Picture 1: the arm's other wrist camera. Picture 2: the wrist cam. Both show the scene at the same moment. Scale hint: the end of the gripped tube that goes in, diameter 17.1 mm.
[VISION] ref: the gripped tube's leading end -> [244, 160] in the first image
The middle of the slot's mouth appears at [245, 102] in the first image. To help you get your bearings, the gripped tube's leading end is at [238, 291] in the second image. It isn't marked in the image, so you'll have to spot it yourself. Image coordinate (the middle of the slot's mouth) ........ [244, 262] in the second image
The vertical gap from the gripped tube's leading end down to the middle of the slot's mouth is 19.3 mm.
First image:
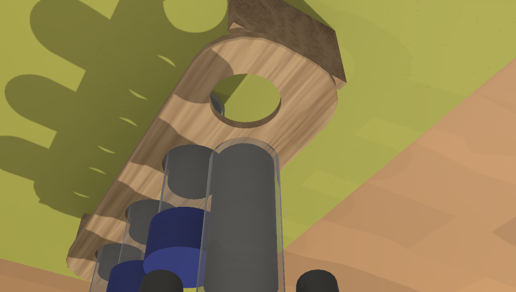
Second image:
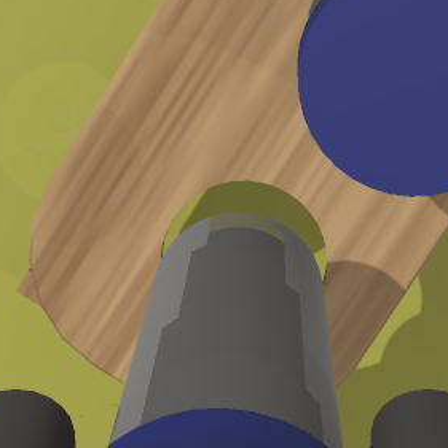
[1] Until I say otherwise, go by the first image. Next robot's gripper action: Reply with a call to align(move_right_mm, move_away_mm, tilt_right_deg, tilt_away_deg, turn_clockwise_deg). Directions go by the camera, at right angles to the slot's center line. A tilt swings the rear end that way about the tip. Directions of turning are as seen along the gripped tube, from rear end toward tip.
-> align(0.1, -2.2, 1, 3, 0)
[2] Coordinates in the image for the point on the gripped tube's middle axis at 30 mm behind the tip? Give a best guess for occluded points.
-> [241, 265]
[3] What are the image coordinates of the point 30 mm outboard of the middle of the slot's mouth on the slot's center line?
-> [244, 188]
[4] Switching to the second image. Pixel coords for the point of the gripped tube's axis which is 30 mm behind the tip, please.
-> [229, 418]
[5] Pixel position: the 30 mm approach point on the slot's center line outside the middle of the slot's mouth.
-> [232, 346]
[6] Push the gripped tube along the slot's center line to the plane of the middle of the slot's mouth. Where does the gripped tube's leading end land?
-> [245, 244]
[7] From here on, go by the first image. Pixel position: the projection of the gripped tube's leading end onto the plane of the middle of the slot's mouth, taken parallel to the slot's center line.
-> [244, 108]
